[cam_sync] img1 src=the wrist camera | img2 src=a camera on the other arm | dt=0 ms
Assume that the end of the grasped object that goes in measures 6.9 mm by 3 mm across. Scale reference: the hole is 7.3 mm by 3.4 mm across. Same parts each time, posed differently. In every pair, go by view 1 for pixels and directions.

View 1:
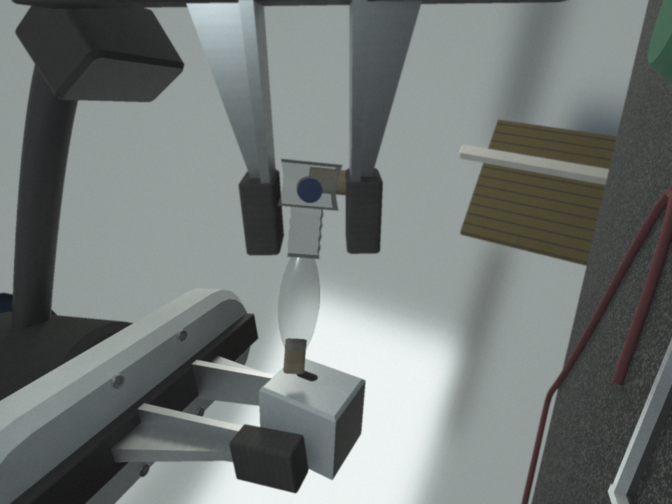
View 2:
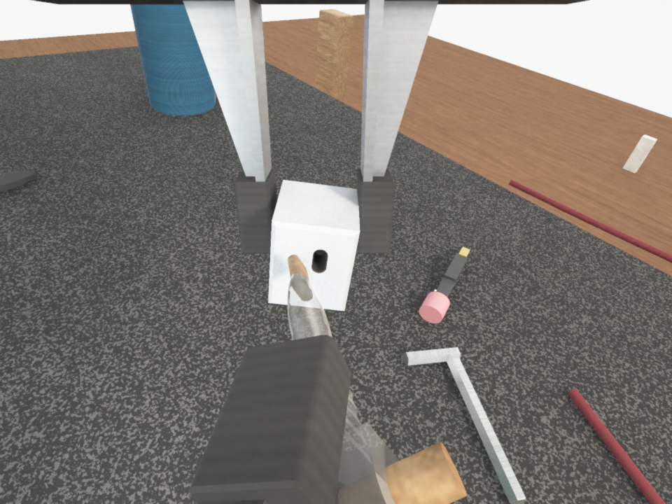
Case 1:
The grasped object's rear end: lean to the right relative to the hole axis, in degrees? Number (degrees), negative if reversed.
4
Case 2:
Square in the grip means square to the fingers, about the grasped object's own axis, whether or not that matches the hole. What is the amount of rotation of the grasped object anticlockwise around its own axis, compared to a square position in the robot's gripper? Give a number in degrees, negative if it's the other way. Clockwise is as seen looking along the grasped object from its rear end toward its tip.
6
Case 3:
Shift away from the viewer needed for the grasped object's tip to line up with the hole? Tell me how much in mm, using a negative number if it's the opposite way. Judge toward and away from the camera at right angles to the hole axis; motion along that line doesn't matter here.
4
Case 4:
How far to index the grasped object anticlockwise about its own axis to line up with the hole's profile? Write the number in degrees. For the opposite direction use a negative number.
-33

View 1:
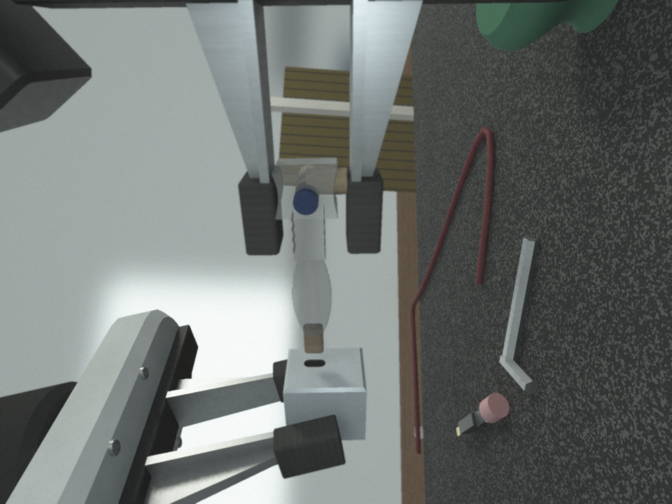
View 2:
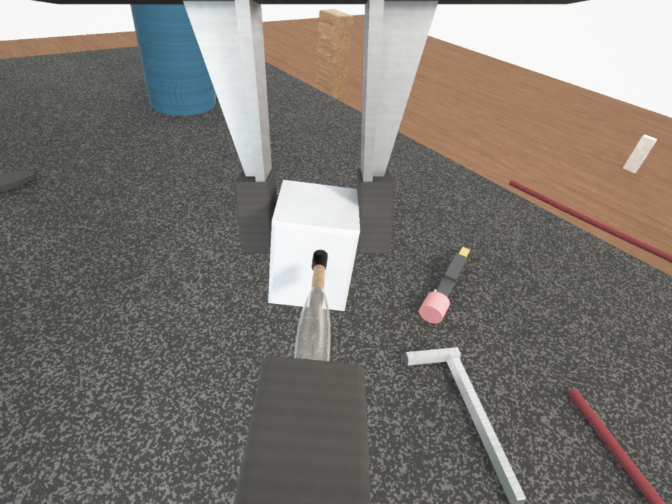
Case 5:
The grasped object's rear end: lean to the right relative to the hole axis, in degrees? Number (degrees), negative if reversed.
0
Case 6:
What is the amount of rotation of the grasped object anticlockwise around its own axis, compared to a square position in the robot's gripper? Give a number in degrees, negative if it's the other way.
0
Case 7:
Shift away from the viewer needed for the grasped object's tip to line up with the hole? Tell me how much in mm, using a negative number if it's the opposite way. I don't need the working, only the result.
0
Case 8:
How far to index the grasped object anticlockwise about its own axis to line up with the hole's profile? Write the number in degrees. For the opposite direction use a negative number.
0

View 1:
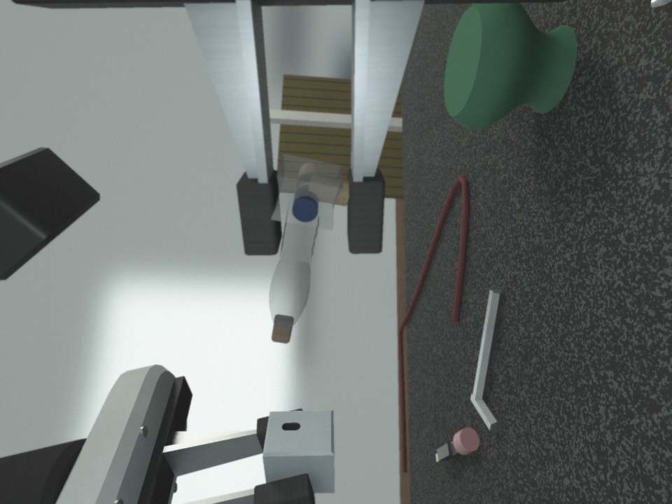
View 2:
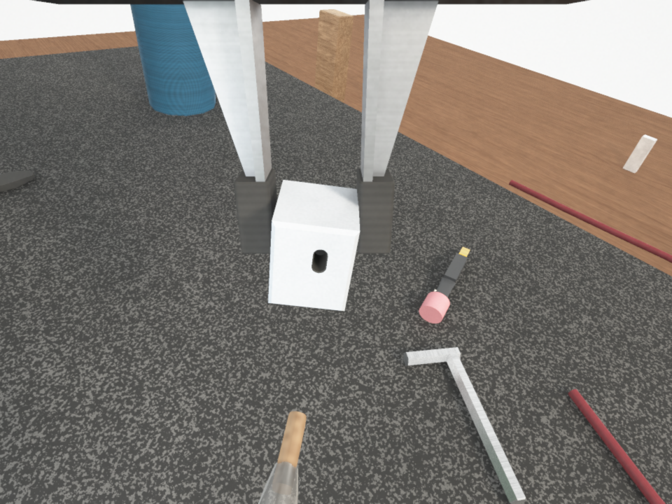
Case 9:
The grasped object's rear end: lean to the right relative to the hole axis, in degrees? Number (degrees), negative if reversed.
11
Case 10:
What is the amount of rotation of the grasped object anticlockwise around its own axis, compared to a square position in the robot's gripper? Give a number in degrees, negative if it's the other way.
-1
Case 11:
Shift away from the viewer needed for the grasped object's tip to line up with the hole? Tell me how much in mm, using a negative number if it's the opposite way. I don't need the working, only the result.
1
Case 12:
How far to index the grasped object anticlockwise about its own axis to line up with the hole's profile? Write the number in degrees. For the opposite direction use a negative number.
0

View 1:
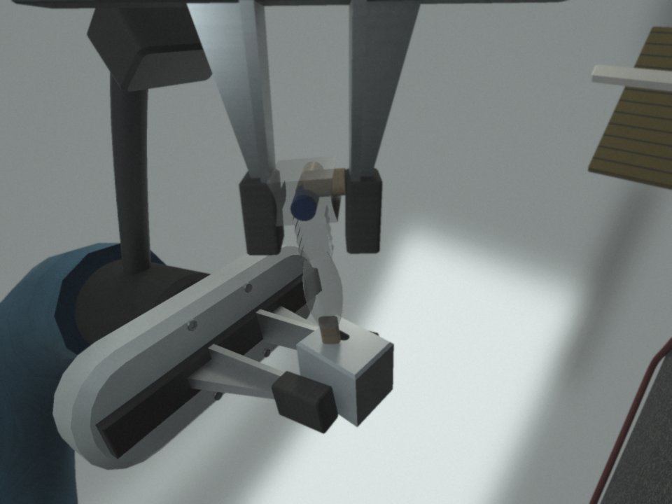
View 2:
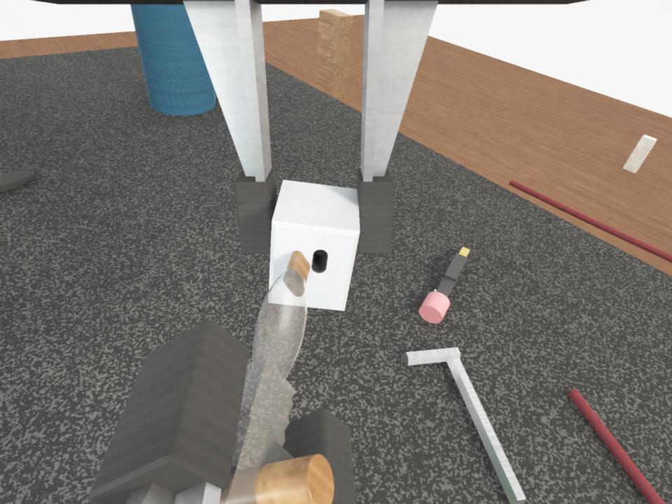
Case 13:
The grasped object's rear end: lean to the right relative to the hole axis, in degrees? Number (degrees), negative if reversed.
-4
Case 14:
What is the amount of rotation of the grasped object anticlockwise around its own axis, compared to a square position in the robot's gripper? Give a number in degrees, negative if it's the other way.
-5
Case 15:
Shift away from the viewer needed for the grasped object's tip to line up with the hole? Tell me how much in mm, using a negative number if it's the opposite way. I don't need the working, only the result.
4
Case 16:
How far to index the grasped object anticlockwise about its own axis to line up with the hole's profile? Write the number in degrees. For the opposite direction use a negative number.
-37
